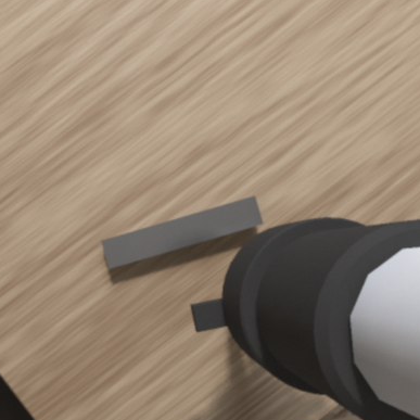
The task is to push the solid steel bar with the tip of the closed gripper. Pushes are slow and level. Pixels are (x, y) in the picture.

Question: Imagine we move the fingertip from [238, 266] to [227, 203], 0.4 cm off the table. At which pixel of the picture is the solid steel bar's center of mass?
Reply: [180, 232]

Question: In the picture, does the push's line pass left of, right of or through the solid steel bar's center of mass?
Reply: Right of it

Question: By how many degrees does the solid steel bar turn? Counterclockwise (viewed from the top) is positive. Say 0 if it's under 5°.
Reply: 23
